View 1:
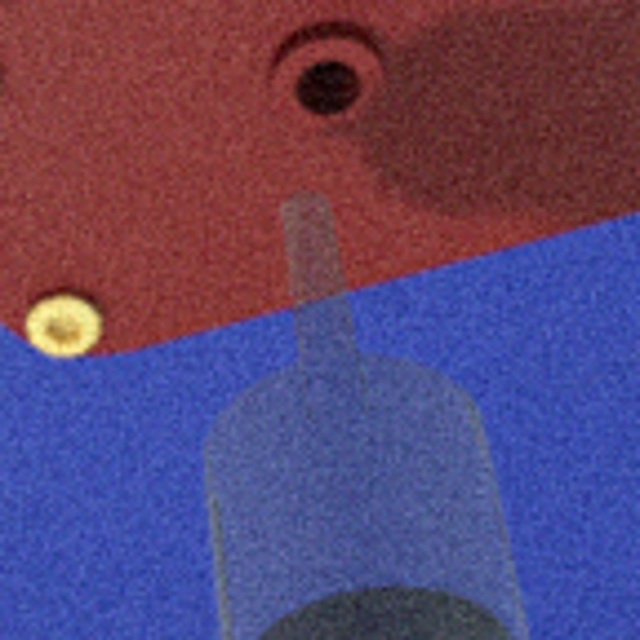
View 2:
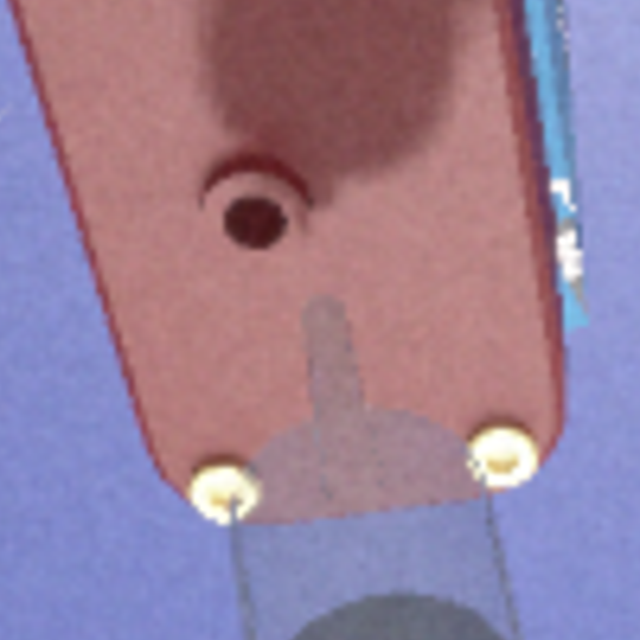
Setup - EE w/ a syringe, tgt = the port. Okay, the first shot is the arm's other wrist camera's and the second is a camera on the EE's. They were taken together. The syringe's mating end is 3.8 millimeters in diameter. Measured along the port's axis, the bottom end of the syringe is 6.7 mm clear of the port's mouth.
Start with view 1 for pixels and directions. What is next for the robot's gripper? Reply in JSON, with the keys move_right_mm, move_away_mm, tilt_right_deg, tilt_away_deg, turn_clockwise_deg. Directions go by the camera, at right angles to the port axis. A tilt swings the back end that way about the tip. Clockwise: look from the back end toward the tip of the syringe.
{"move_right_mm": 2.7, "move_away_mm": -4.7, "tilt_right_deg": 0, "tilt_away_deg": -7, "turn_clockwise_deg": 0}

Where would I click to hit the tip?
(305, 207)

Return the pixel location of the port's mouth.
(328, 88)

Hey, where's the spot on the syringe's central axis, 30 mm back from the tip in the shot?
(360, 561)

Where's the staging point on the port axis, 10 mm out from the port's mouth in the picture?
(343, 171)

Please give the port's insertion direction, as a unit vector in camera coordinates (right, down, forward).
[0.00, -0.62, 0.78]

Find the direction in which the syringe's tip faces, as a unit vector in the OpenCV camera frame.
[-0.03, -0.71, 0.70]

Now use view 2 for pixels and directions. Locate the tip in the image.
(322, 312)

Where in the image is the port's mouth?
(254, 222)

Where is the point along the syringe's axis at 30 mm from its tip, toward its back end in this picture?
(375, 603)

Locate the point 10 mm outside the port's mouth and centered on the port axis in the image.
(249, 309)

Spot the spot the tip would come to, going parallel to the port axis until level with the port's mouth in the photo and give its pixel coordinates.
(324, 255)

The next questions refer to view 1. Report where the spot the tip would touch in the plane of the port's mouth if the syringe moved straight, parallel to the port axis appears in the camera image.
(297, 151)

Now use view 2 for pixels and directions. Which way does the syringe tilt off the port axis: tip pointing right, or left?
left

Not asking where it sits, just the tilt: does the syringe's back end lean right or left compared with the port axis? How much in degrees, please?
right, 7°
